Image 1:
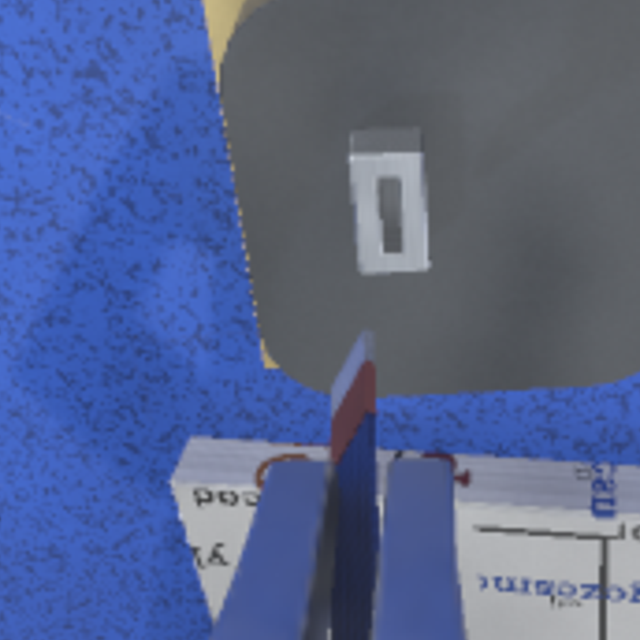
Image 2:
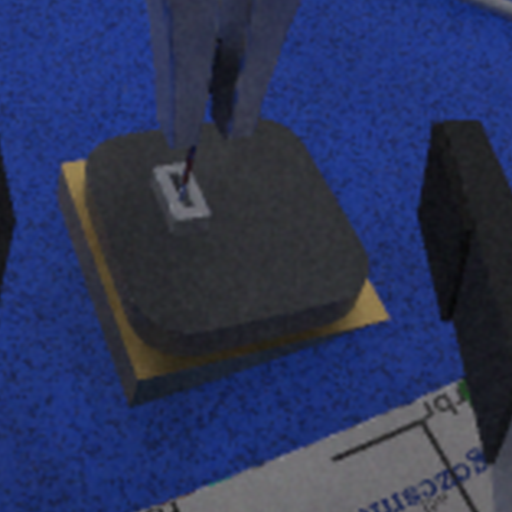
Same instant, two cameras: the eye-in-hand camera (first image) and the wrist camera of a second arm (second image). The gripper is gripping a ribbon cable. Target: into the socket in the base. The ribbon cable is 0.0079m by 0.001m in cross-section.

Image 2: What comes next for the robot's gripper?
Swing the ribbon cable's rear end 3° left, pivoting on its tip. Turn it 26° counterclockwise, as seen from its rear end. Move the ribbon cable 9.1 mm away from the camera. Then push it straight in.
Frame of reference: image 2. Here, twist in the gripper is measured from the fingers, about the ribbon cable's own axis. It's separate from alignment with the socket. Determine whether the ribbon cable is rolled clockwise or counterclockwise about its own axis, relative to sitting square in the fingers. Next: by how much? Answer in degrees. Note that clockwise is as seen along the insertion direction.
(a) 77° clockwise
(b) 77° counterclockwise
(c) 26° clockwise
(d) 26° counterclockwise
c
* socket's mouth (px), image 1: (390, 217)
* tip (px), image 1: (351, 361)
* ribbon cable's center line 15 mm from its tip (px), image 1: (353, 493)
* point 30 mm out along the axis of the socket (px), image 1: (383, 460)
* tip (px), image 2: (183, 184)
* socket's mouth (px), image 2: (182, 189)
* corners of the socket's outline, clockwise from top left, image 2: (169, 173), (179, 171), (194, 205), (184, 207)
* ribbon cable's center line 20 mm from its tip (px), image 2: (205, 97)
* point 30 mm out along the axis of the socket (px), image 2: (202, 66)
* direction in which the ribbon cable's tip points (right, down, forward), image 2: [-0.20, 0.67, 0.71]
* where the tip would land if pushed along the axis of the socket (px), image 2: (176, 224)
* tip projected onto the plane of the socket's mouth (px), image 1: (356, 286)
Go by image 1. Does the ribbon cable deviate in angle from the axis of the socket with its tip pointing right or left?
left
